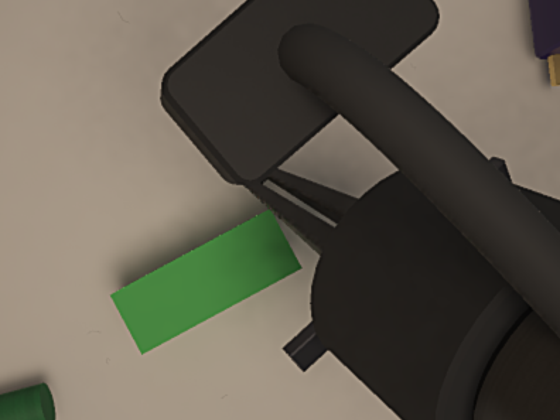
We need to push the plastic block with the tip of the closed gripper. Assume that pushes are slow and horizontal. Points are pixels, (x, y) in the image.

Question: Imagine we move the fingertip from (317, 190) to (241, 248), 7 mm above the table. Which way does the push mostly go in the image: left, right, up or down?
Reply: left

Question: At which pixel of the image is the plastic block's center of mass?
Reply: (204, 279)

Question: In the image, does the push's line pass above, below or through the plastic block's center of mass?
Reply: Through it

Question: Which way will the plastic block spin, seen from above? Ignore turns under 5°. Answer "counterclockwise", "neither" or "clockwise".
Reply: neither
